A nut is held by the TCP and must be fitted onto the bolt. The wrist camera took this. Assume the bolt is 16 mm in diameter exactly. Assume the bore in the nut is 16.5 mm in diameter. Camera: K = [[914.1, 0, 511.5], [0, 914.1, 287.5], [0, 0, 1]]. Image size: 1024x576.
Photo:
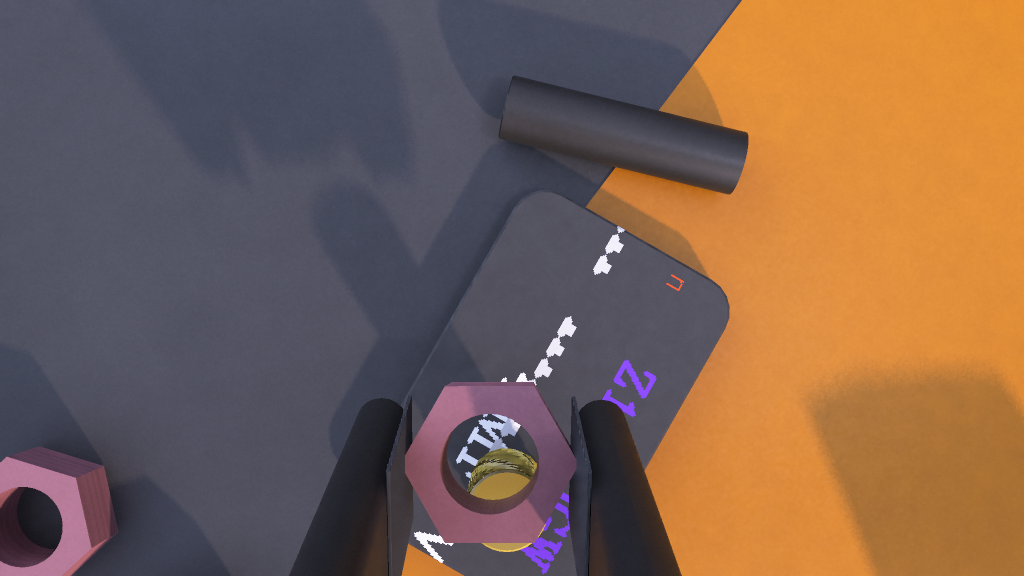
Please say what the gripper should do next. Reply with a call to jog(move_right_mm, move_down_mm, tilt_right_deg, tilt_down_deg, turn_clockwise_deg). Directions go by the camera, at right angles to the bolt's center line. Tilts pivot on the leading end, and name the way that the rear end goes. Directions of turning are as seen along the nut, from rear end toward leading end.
jog(2.6, 11.8, 2, 2, 0)
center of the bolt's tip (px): (506, 511)
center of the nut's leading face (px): (492, 453)
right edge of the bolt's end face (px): (545, 511)
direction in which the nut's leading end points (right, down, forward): [0.02, 0.05, 1.00]
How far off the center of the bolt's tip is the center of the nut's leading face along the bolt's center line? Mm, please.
Hard to tell when looking along the axis: about 0 to 13 mm. A side view would settle it.
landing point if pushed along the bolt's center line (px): (493, 447)
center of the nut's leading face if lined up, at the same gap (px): (507, 519)
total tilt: 2.9°
